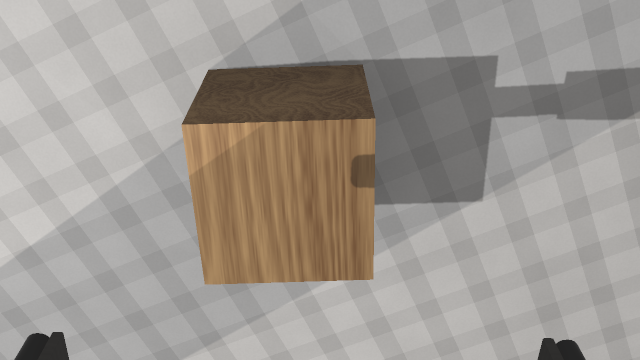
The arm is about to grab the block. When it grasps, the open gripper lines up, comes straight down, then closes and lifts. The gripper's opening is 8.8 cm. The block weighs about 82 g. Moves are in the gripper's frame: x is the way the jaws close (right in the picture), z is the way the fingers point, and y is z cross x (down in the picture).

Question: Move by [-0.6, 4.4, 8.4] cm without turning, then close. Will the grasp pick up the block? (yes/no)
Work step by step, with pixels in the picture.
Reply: Open fingertips: [158, 272] and [414, 275]
Their height above the table: 3.1 cm
Way in: clear.
Between the pads: nothing. They close 0.4 cm to the side of it.
Answer: no
